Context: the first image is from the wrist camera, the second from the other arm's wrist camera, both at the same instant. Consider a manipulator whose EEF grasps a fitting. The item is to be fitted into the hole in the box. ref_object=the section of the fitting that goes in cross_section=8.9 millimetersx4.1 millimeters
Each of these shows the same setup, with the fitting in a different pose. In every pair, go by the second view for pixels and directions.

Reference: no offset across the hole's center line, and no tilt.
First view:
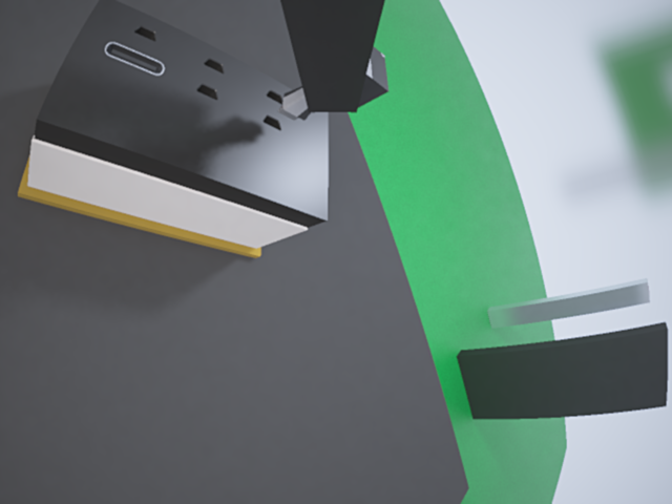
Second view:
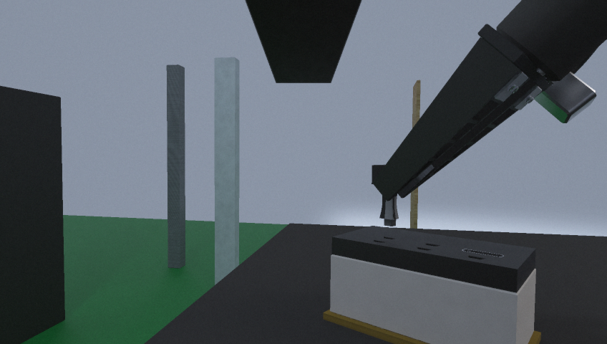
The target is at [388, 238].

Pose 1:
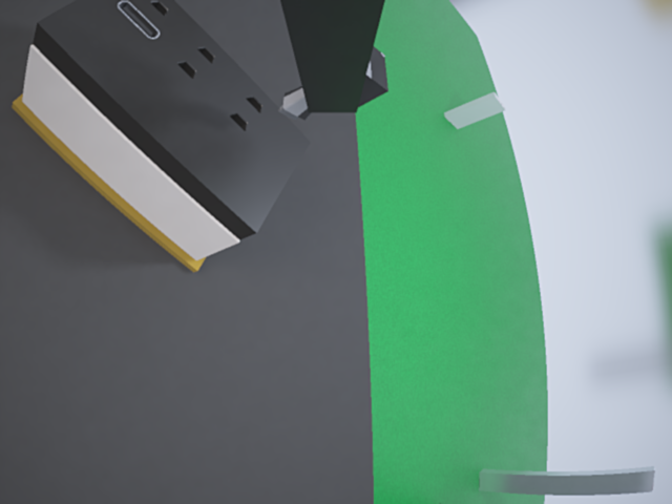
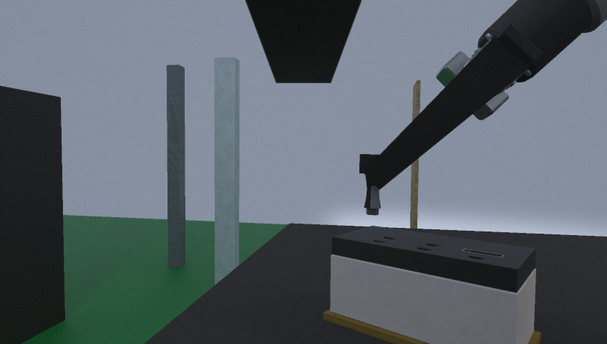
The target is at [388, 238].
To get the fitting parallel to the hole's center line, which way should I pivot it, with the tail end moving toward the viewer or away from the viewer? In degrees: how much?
Toward, 1°
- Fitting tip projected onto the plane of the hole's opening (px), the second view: [371, 237]
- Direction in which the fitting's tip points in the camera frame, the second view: [-0.02, 1.00, 0.04]

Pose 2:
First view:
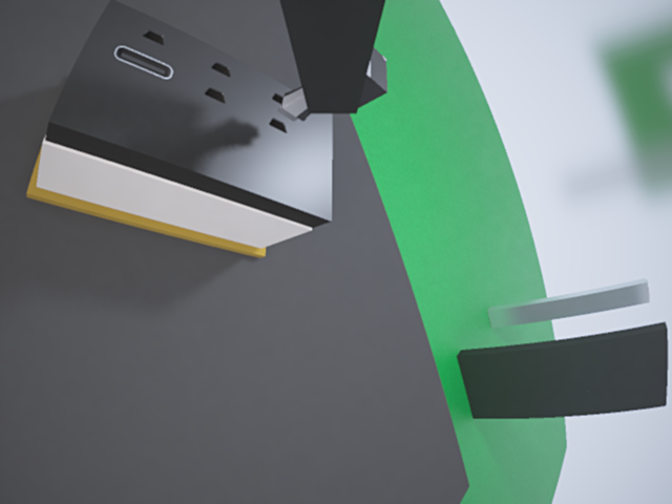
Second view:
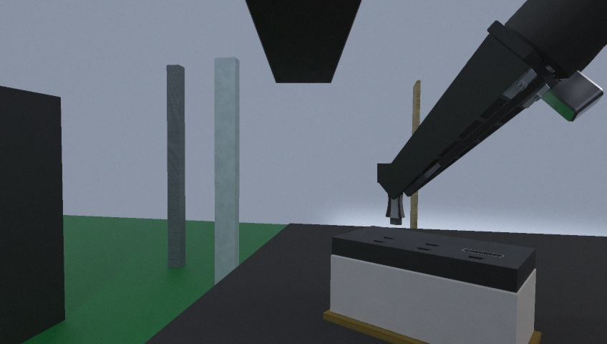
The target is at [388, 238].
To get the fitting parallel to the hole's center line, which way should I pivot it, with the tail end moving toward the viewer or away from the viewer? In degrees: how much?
0°
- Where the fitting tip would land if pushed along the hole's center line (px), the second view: [394, 238]
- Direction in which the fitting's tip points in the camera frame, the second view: [-0.01, 1.00, 0.04]

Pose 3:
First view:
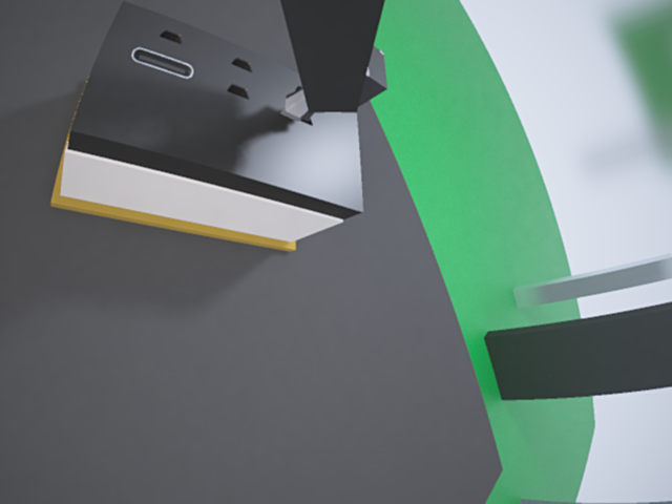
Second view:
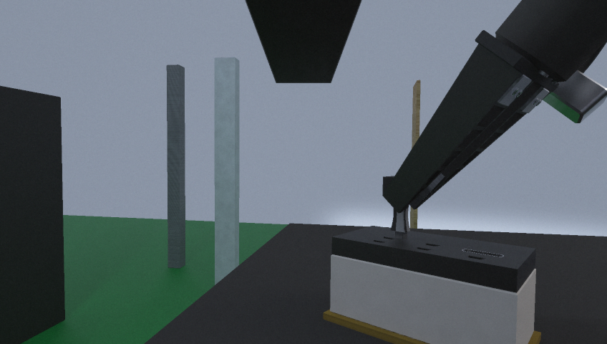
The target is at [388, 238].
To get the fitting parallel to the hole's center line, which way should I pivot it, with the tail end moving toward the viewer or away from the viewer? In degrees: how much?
0°
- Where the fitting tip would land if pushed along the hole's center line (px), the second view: [400, 239]
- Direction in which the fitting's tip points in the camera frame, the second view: [-0.01, 1.00, 0.05]

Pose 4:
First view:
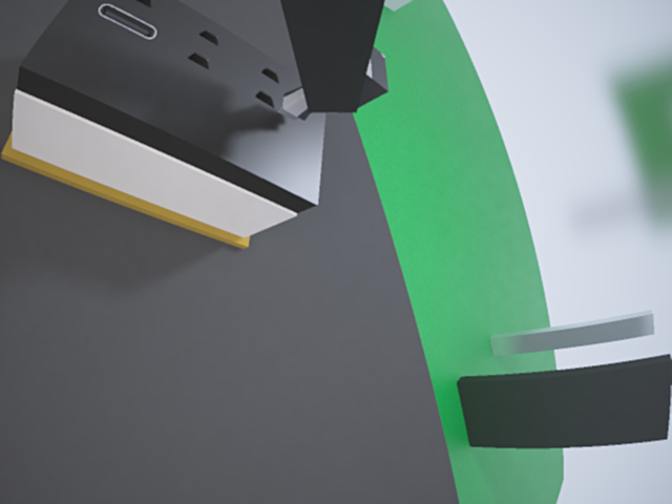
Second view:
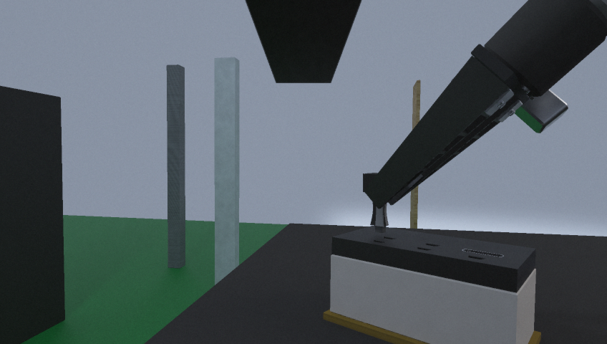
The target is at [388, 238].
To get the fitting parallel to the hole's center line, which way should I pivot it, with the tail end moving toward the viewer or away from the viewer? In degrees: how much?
0°
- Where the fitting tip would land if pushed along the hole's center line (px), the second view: [379, 235]
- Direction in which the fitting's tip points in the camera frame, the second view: [-0.01, 1.00, 0.05]

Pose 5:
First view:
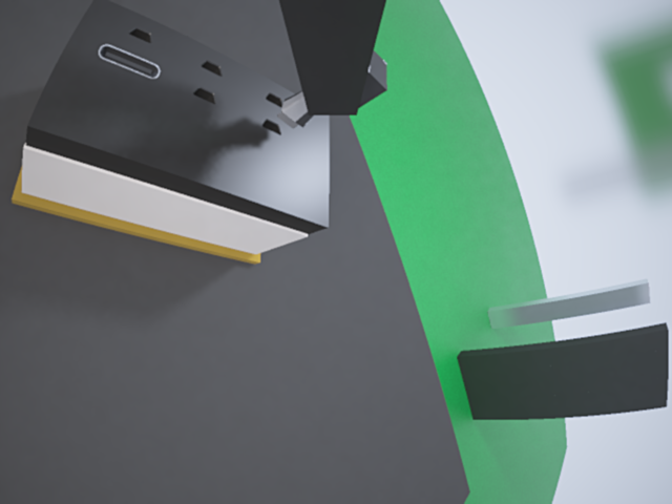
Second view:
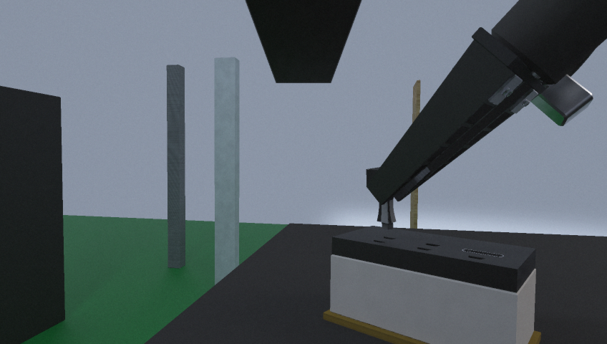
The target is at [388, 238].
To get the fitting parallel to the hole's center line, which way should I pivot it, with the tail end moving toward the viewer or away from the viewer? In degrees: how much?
Away, 5°
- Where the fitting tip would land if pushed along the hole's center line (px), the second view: [386, 237]
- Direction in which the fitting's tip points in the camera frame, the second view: [0.05, 0.99, 0.12]
